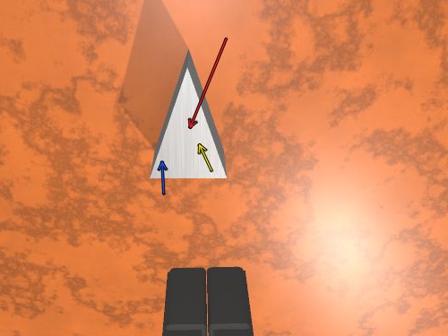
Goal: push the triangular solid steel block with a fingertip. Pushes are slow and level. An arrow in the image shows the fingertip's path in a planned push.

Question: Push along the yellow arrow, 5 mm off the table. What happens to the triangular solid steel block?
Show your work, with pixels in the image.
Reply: The push goes from (211, 170) to (199, 145).
In the image, it goes mostly up.
The center of mass is at (188, 132). Projected to the push's height, it's at (189, 122).
The push's line passes through the center of mass.
Pushing up, through the center of mass, slides it with almost no turn.
Answer: It slides along with almost no turn.
